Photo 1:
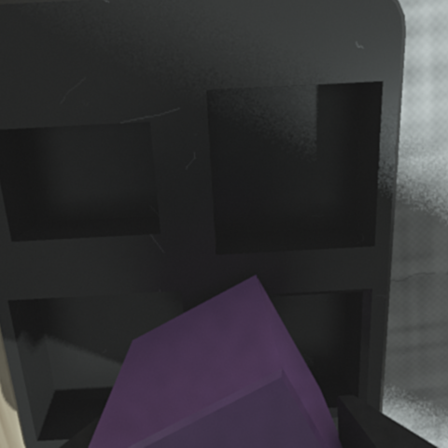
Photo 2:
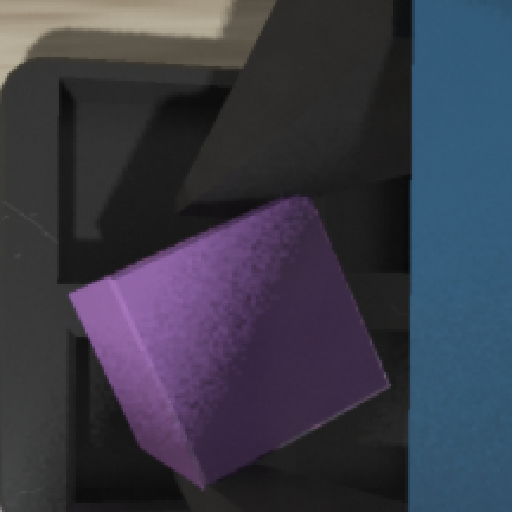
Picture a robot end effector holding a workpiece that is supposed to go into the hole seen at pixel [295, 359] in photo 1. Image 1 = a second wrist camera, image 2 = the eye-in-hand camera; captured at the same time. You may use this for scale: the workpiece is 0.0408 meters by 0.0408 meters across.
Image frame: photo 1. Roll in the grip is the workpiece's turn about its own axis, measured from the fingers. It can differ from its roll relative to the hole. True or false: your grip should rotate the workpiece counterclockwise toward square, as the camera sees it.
False
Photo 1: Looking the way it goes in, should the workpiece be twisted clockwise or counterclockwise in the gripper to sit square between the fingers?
It should be twisted clockwise in the gripper.
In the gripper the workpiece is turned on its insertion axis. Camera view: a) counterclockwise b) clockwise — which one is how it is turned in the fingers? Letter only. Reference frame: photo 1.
a
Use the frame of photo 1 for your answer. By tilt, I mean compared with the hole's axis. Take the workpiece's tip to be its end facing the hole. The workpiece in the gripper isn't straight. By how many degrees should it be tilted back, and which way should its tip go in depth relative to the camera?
6°, tip toward the camera
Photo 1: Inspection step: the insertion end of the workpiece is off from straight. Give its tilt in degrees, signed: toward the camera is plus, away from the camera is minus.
-6°
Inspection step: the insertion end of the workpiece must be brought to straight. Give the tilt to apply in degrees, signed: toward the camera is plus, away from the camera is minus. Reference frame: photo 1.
6°
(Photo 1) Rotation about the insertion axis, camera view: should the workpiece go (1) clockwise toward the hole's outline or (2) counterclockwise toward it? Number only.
1
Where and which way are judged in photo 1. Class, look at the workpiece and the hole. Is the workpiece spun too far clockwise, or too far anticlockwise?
anticlockwise
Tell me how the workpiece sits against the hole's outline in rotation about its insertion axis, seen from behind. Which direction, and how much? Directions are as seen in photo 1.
Counterclockwise, 26 degrees
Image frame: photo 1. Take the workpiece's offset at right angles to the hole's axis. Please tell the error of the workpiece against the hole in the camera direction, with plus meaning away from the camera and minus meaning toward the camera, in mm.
-6 mm
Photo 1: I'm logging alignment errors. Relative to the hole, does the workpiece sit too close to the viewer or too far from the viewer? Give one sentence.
It sits too close to the viewer.
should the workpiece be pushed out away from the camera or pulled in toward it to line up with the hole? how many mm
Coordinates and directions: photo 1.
pushed out away from the camera, 6 mm
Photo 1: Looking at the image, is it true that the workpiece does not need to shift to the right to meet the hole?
No
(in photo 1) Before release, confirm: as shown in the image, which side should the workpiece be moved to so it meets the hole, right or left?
Right
